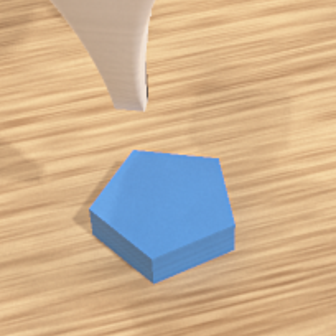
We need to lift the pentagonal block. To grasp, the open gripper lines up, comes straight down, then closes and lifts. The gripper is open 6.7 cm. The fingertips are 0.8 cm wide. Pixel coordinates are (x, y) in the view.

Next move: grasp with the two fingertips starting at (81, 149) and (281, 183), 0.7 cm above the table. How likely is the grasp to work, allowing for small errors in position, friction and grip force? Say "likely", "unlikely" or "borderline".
borderline
